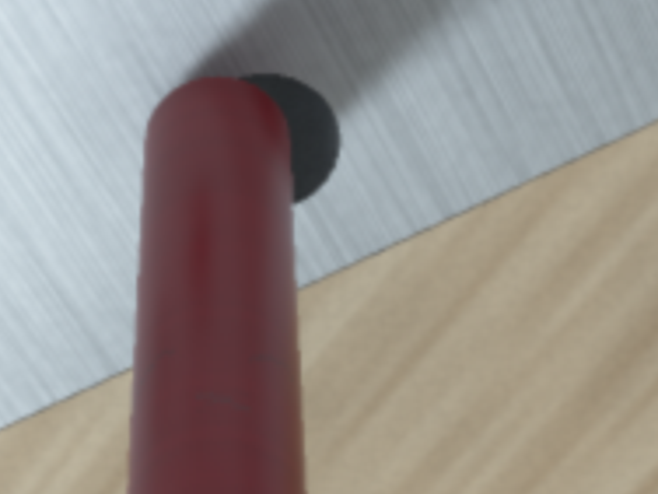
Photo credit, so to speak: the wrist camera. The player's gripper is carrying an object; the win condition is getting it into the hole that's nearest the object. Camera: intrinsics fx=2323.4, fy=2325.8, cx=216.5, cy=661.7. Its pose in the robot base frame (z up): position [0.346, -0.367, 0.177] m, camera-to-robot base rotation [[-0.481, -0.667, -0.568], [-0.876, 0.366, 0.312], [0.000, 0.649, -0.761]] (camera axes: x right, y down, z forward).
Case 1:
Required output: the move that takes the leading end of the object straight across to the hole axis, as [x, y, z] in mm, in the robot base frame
[-1.4, -2.4, 0.0]

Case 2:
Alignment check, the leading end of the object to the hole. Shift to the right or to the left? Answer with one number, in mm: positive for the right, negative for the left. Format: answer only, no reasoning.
3

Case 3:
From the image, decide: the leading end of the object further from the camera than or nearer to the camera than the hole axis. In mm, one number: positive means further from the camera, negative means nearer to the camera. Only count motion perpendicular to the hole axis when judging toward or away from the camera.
0

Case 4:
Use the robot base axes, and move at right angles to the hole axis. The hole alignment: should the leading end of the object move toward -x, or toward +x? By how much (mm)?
1 mm -x

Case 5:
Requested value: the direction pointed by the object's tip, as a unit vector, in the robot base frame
[0.00, 0.00, -1.00]

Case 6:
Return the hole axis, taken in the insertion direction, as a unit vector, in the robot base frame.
[0.00, 0.00, -1.00]
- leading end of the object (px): (216, 143)
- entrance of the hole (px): (264, 143)
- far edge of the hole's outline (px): (265, 211)
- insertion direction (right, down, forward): [0.00, -0.65, 0.76]
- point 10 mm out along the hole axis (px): (267, 229)
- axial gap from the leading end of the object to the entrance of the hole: 0 mm
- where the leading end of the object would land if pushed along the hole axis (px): (216, 142)
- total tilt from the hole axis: 0°
